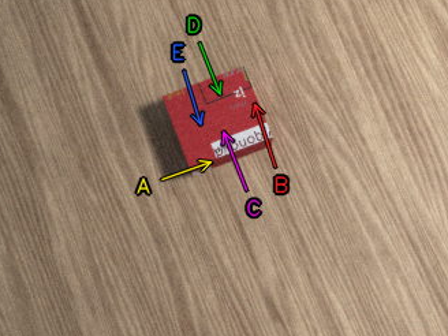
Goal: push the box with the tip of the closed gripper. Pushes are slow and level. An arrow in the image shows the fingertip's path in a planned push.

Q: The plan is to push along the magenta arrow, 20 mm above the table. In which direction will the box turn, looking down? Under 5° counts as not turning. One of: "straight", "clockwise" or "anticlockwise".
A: straight
